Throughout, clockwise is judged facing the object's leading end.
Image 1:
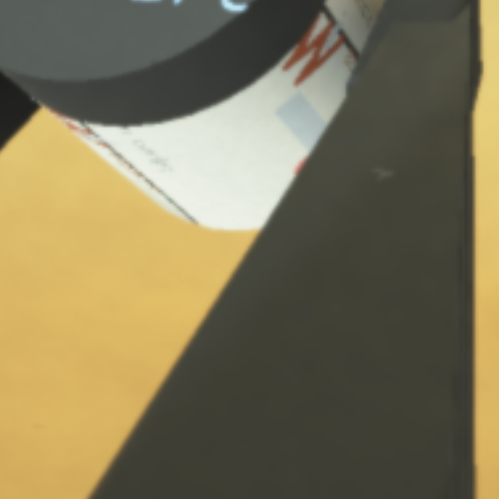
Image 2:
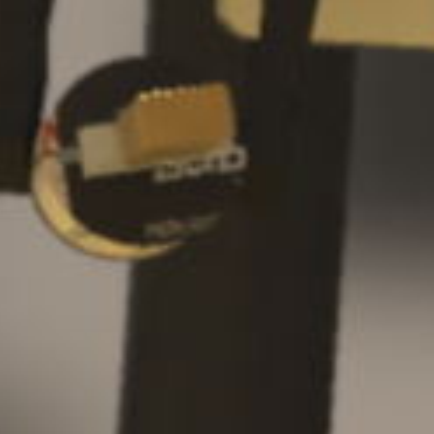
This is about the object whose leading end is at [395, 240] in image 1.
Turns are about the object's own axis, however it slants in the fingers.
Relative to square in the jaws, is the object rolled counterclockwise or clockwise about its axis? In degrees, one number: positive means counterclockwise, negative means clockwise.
13.2

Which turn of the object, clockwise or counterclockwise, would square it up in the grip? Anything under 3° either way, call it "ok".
clockwise
